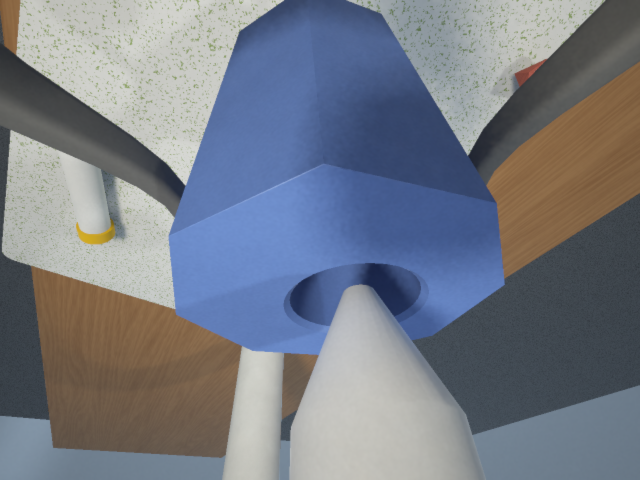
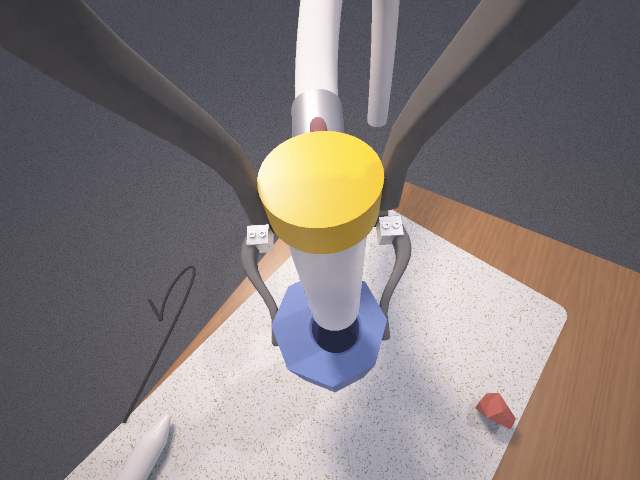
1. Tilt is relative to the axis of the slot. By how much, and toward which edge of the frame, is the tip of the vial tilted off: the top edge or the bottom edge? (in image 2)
2° toward the bottom edge
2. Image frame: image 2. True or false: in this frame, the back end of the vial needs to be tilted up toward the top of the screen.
False
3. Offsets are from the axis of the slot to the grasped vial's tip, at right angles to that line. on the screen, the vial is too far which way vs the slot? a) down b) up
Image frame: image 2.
b
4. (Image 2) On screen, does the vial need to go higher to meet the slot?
No
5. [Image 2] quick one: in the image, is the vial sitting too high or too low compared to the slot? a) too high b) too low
a
